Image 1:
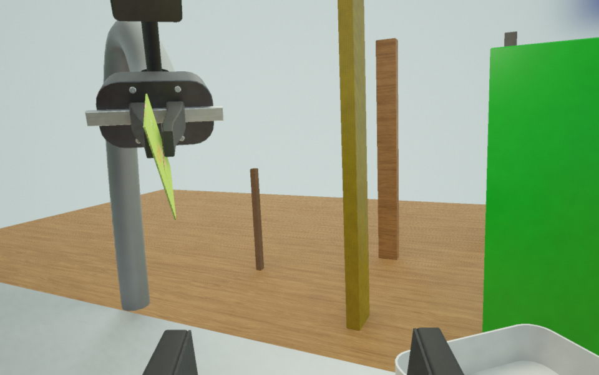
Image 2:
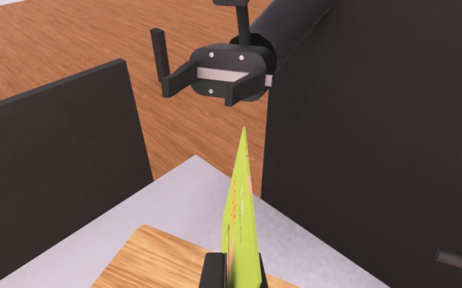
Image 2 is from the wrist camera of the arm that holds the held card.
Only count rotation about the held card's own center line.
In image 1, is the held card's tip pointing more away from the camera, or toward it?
toward
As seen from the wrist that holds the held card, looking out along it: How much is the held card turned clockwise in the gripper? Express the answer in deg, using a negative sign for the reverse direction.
11
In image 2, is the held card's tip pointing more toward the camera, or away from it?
away
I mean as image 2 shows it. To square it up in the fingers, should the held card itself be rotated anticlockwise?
yes
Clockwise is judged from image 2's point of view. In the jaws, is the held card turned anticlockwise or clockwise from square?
clockwise
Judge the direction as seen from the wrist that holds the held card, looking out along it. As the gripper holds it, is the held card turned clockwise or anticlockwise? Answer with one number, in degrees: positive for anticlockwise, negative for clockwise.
-11
